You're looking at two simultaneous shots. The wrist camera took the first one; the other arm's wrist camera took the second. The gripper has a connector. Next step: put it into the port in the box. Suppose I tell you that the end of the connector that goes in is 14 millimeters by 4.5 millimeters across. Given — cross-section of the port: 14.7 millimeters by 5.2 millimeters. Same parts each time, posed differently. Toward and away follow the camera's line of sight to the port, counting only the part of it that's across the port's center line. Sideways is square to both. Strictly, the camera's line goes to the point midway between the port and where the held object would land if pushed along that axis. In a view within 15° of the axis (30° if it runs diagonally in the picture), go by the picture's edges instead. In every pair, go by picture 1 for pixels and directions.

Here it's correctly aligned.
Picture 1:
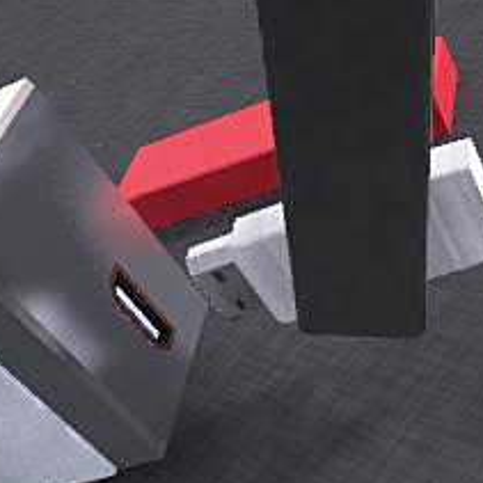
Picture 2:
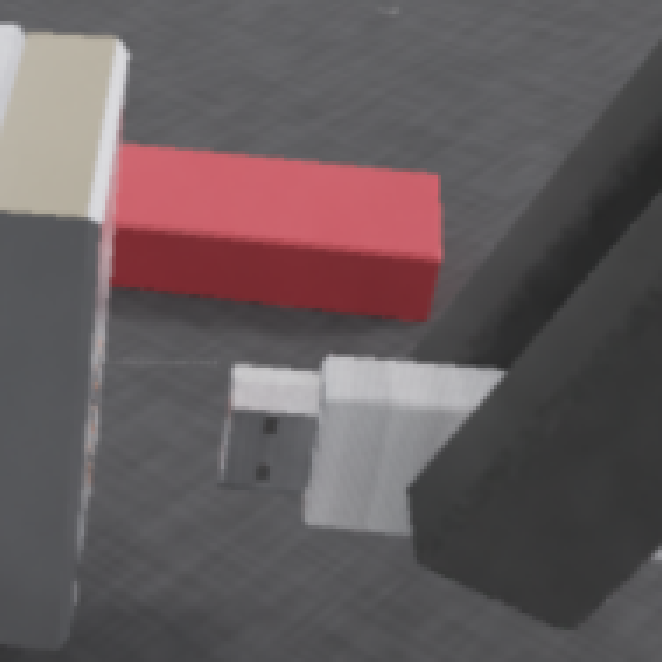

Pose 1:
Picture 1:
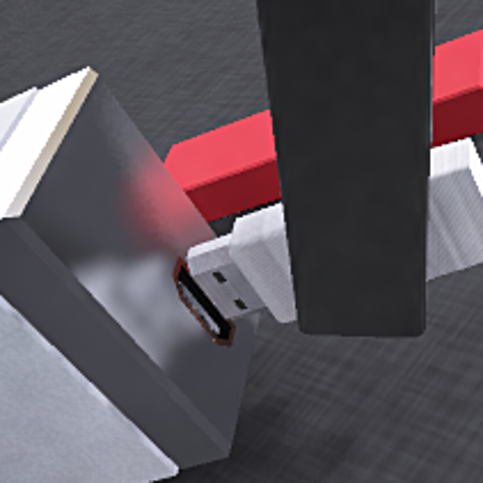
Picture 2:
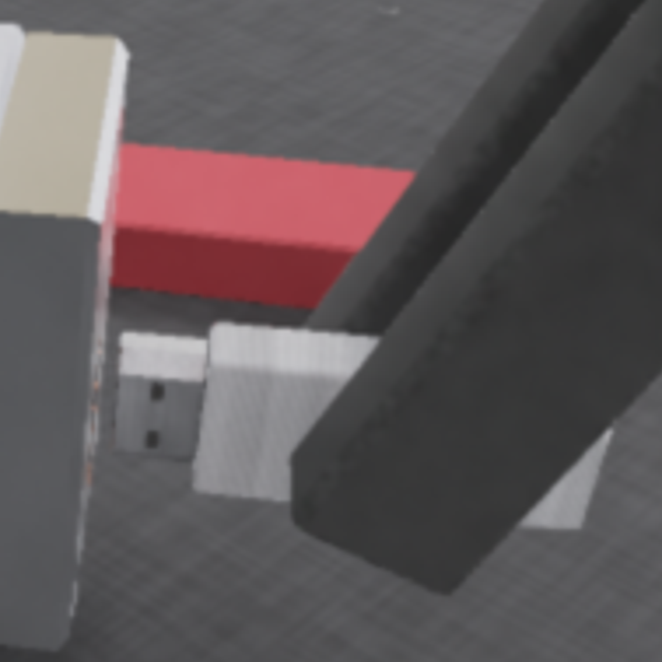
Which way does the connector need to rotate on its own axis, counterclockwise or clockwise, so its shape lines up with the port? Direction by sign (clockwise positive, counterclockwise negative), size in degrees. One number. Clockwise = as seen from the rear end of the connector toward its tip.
0
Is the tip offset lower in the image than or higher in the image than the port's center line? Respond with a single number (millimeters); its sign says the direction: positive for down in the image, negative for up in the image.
-2
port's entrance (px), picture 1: (204, 307)
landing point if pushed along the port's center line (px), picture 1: (199, 293)

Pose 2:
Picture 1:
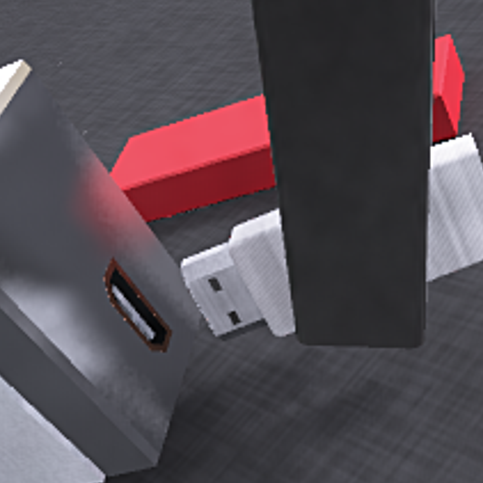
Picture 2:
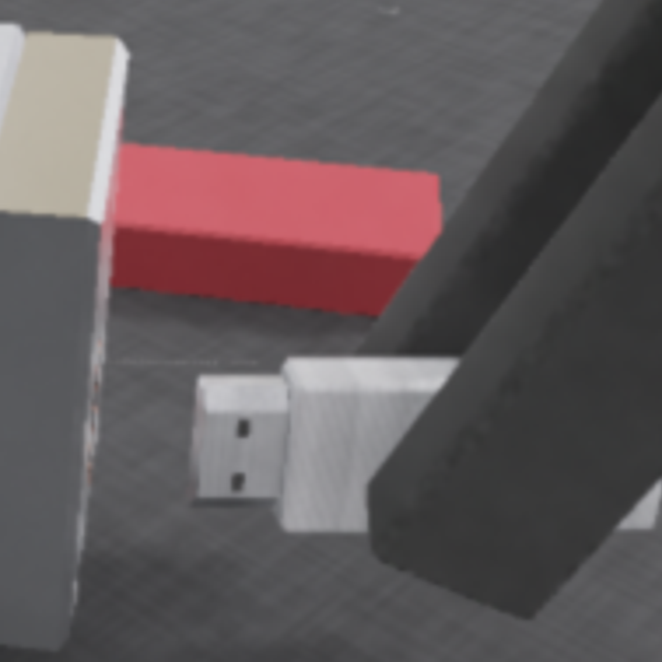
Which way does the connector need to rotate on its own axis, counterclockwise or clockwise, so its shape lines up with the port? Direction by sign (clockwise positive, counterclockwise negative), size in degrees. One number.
-12
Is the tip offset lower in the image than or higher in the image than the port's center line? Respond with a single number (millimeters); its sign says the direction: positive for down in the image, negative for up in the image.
2
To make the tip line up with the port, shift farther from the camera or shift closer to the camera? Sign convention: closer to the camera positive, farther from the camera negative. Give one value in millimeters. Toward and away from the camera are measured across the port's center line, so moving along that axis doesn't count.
1
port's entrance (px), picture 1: (137, 311)
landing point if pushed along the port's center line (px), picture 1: (144, 320)

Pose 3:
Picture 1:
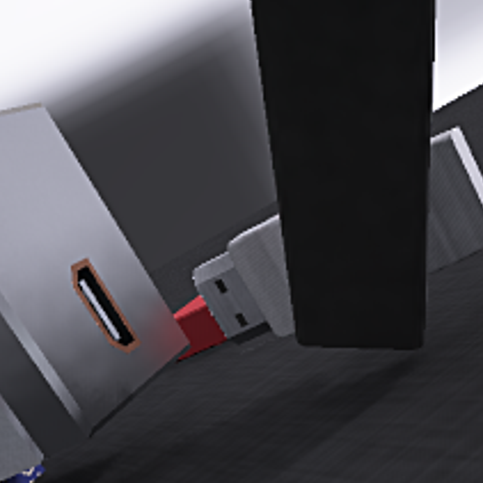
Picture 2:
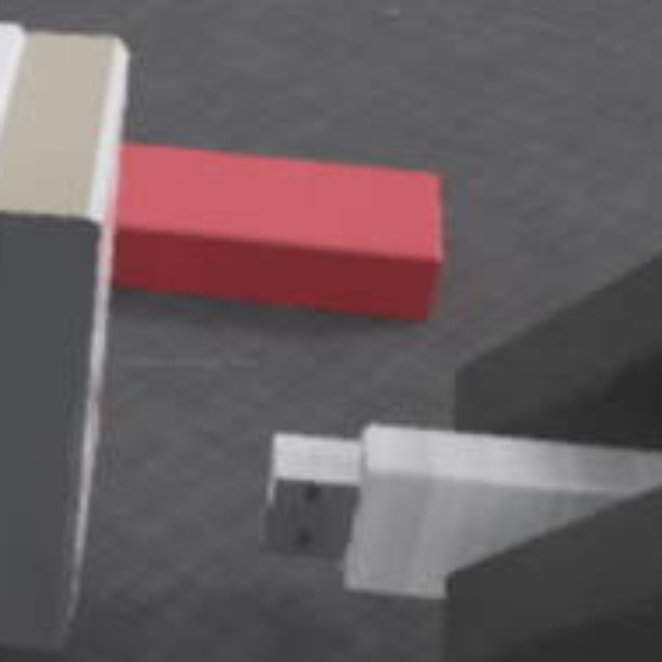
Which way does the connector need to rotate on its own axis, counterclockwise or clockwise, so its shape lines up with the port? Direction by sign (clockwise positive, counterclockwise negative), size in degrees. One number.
1
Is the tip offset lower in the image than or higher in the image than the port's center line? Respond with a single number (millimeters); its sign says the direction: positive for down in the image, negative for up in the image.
8
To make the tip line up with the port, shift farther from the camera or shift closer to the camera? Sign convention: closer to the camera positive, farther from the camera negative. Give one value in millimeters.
1
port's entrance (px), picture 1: (103, 308)
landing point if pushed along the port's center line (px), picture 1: (128, 349)

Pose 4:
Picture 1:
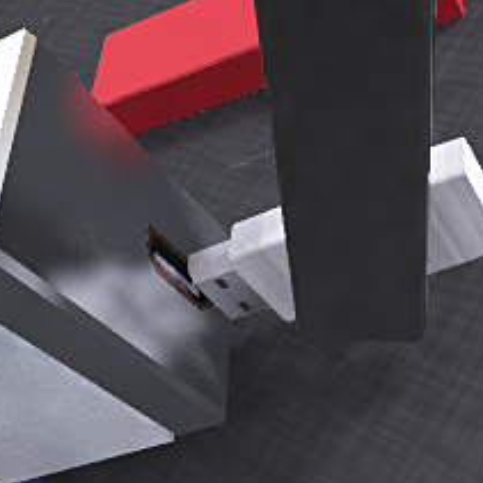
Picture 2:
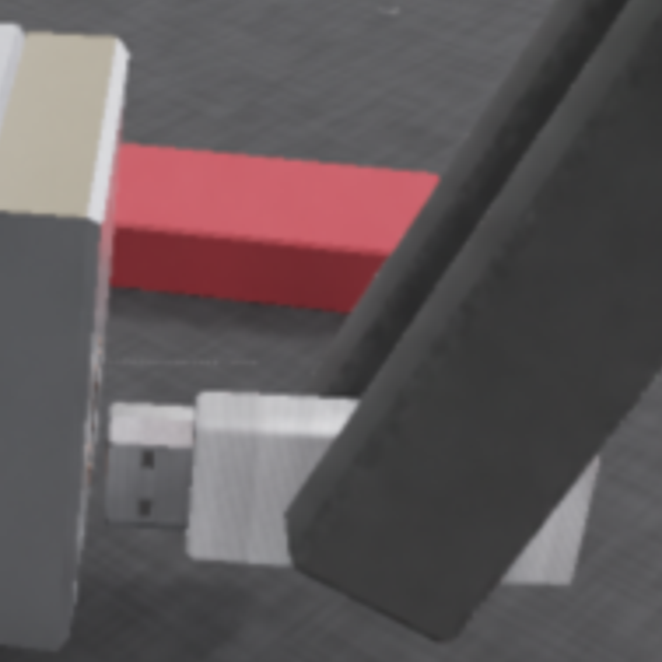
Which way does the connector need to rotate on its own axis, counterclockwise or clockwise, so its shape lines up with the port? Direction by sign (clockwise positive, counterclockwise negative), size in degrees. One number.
-5
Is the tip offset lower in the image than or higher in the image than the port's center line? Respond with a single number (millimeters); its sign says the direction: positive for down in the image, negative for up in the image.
4
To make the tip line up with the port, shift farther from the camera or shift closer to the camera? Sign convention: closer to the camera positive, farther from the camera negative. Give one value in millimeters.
4
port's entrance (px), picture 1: (181, 273)
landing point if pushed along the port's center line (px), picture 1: (203, 295)

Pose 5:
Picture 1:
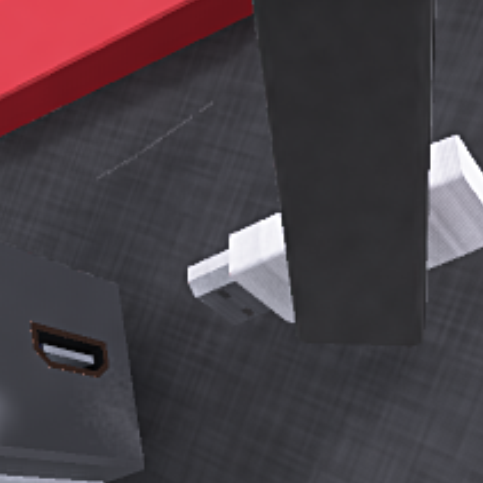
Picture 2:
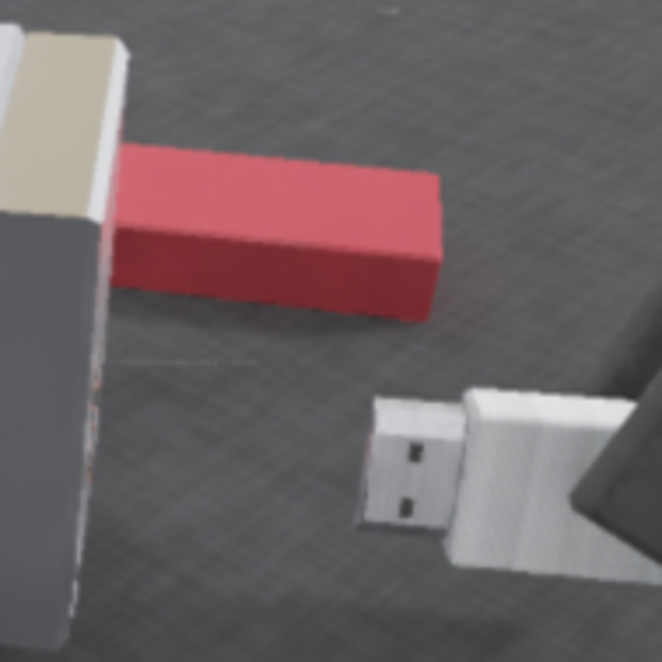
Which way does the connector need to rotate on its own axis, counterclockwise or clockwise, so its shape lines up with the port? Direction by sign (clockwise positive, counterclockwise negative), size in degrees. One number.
-15
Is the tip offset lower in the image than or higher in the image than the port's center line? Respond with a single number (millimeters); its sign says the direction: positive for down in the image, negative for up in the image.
1
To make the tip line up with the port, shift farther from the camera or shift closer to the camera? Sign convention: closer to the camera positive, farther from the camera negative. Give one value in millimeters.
3
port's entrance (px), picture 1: (72, 352)
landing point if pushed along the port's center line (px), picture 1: (84, 355)
